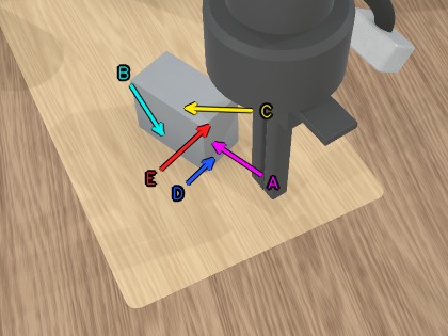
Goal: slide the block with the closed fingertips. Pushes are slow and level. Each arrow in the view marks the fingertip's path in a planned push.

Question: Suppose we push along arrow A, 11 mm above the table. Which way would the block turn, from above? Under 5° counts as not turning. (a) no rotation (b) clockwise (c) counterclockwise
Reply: a
